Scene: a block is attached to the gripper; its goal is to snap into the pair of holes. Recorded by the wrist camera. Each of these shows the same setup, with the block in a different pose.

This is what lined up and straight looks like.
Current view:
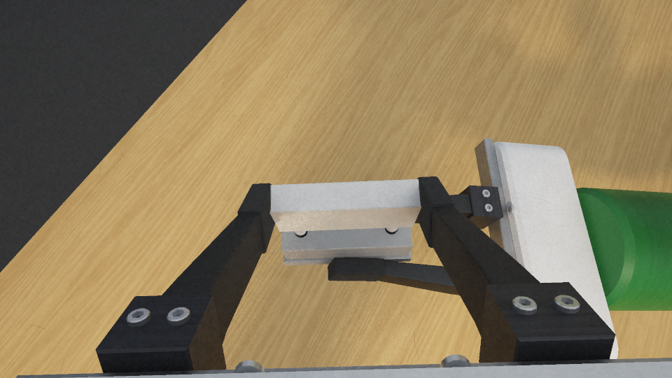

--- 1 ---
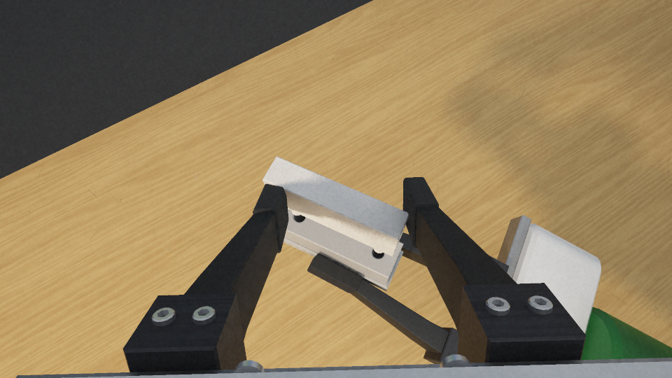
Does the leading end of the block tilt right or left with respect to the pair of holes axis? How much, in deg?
0°
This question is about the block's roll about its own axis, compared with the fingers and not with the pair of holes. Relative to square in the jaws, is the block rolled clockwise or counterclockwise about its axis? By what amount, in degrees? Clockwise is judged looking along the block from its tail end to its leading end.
Clockwise, 28°
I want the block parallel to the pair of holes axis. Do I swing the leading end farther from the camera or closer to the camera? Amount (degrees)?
0°
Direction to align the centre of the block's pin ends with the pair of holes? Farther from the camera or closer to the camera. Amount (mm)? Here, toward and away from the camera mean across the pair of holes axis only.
0 mm
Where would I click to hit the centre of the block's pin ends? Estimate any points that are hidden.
(337, 228)
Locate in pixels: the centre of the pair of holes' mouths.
(338, 233)
